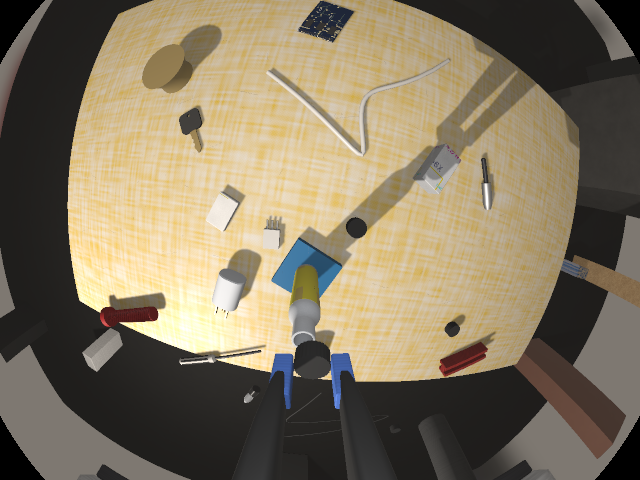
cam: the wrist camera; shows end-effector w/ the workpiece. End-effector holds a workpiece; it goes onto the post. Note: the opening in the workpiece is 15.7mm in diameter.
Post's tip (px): [303, 340]
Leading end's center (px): [312, 352]
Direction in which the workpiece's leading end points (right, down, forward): [0.00, -0.26, 0.96]
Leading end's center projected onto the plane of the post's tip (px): [312, 343]
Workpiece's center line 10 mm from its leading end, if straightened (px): [313, 365]
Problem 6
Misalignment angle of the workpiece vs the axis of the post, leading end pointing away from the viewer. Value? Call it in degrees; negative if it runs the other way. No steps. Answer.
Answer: -2.3
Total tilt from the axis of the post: 3.3°
